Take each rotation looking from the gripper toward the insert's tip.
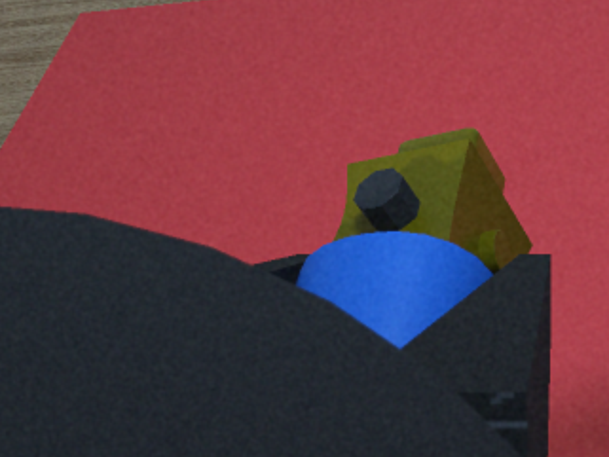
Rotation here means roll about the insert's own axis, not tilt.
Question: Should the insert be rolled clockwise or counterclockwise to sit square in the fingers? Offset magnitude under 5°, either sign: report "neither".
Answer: Clockwise
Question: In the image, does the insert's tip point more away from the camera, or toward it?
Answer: Away
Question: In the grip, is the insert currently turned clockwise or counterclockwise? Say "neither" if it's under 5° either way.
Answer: Counterclockwise
